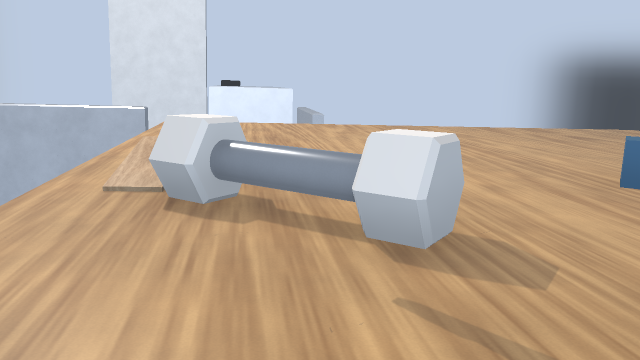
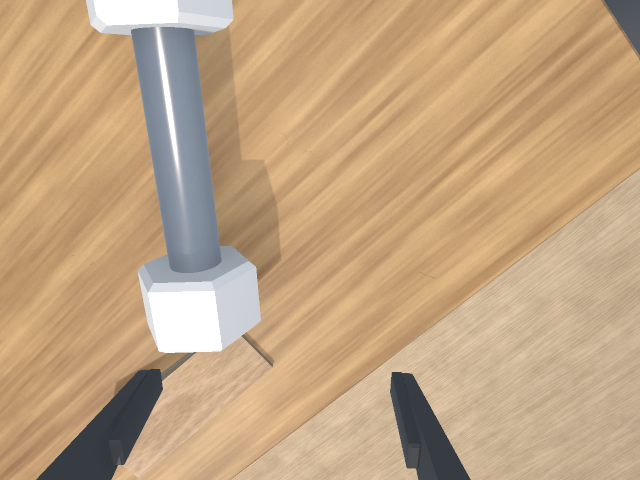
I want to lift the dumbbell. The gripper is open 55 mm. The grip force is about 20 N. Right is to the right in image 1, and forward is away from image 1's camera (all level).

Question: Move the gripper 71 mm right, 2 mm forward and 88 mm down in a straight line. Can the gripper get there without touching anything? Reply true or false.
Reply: true
